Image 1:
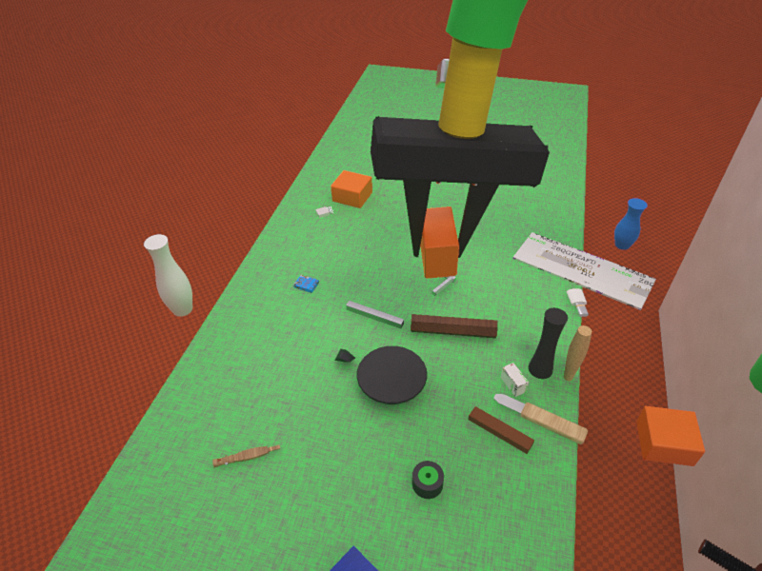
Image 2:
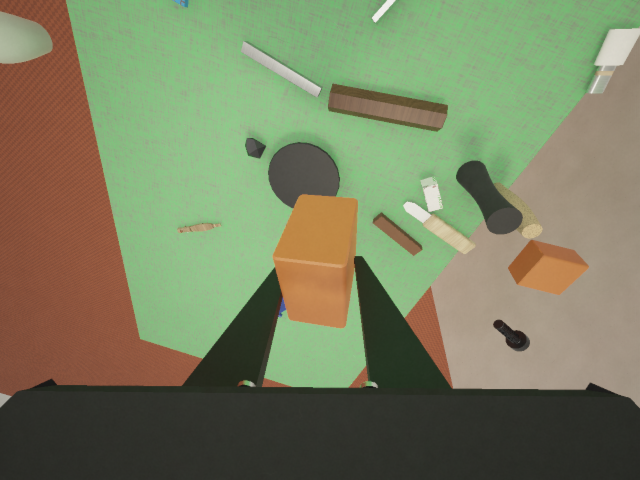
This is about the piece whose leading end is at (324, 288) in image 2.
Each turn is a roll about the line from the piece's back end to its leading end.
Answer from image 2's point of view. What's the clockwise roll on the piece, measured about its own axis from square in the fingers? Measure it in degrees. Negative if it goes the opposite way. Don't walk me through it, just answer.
10
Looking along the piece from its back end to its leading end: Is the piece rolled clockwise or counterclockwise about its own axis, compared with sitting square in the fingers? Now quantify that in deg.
10 degrees clockwise
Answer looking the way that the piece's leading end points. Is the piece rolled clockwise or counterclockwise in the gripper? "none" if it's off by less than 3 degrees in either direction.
Clockwise
